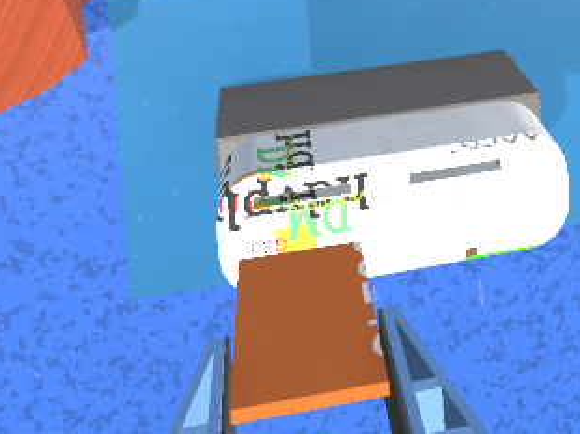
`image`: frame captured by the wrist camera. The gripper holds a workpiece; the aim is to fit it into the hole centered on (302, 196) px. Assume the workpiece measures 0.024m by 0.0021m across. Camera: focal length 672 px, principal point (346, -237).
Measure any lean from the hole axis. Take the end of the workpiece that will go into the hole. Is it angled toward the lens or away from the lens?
Away from the lens
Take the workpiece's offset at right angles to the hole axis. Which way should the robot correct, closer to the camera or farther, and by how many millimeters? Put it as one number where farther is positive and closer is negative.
+14 mm
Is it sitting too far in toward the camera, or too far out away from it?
Too far in toward the camera
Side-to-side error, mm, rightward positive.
-2 mm
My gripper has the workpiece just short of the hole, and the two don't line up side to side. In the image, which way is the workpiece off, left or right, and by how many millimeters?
Left, 2 mm
